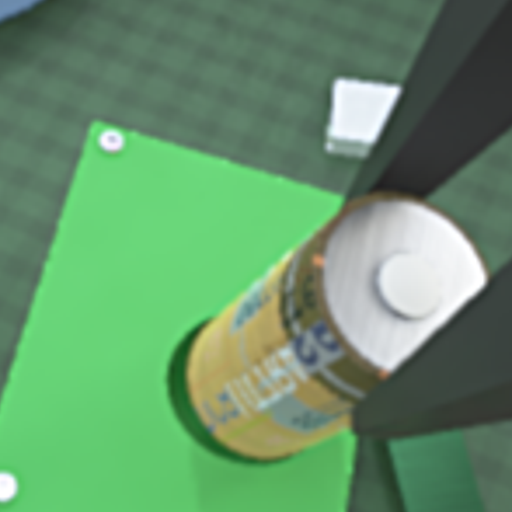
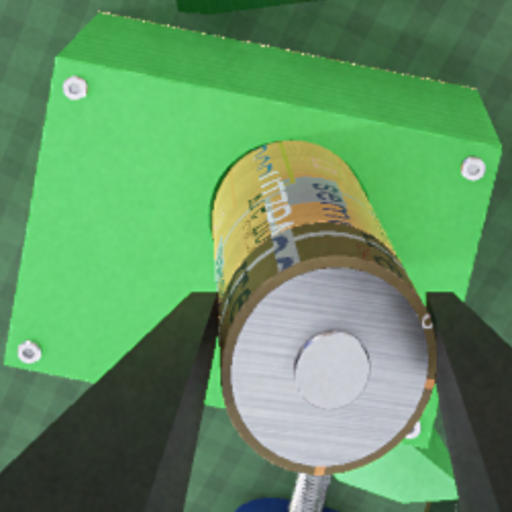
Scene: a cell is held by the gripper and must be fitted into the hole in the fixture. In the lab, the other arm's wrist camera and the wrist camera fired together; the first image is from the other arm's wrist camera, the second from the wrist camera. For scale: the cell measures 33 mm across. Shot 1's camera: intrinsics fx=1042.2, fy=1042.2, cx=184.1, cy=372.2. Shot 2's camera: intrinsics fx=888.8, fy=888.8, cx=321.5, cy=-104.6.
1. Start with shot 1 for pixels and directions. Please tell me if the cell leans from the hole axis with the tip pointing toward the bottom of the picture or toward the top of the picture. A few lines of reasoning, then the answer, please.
Tip at (261, 381)
50 mm back along its center line: (374, 308)
If it were straight, that would be at (338, 262)
The difference has a component of 39.8 px toward the bottom of the picture
At about 5.14 px/mm, that's 39.8 / 5.14 = 7.7 mm
Its rear end leans asin(7.7 / 50) = 9° that way, so its tip points toward the top of the picture
Answer: up

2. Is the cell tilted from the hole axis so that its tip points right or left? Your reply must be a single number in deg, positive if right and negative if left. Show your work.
Tip at (261, 381)
50 mm back along its center line: (374, 308)
If it were straight, that would be at (338, 262)
The difference has a component of 35.3 px right
At about 5.63 px/mm, that's 35.3 / 5.63 = 6.3 mm
Its rear end leans asin(6.3 / 50) = 7° that way, so its tip points left
Answer: -7

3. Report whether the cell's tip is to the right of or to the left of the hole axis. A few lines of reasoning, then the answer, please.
Tip at (261, 381), hole at (247, 386)
Gap along the axis ≈ 3.1 mm
Pushed straight in, it lands at (257, 387)
Its miss has a component of 9.5 px right
Scale that way ≈ 4.51 px/mm
Offset = 9.5 / 4.51 = 2.1 mm
Answer: right
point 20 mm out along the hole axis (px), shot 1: (273, 346)
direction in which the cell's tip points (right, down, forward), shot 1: [-0.32, 0.26, 0.91]
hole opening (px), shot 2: (289, 217)
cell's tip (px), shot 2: (289, 215)
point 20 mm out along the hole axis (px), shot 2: (284, 267)
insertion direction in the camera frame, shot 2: [0.01, -0.14, 0.99]
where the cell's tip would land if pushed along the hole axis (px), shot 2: (289, 208)
